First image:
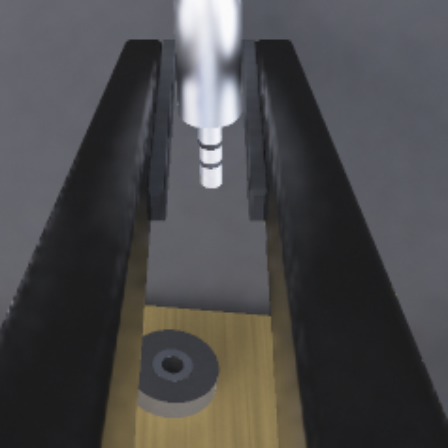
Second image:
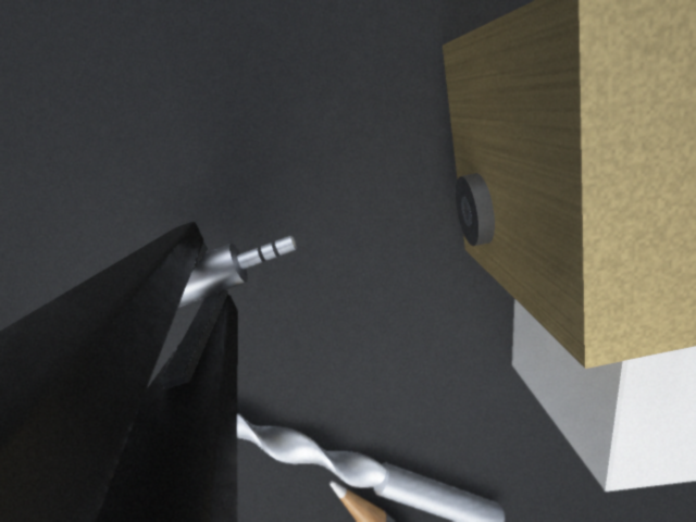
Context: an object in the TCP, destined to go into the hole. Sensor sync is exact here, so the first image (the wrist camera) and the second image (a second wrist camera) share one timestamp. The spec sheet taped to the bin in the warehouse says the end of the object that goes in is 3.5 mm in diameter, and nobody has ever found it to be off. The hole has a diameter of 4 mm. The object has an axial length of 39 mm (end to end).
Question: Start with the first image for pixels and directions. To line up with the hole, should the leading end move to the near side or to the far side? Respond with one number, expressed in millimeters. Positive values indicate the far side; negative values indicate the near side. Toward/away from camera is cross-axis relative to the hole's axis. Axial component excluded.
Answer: 1

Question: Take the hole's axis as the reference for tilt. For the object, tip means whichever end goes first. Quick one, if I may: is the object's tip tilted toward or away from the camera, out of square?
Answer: Away

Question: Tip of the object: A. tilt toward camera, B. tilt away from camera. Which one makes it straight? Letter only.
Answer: A
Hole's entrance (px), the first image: (172, 364)
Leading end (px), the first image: (211, 183)
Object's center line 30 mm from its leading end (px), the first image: (207, 16)
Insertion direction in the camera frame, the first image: [-0.13, 0.90, 0.42]
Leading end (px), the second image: (295, 242)
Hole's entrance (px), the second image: (466, 211)
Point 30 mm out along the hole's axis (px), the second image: (341, 237)
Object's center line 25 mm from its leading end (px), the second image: (194, 279)
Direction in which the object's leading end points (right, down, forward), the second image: [0.94, -0.35, -0.02]
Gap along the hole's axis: 41 mm
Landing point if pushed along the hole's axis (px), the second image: (467, 206)
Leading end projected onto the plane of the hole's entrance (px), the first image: (181, 372)
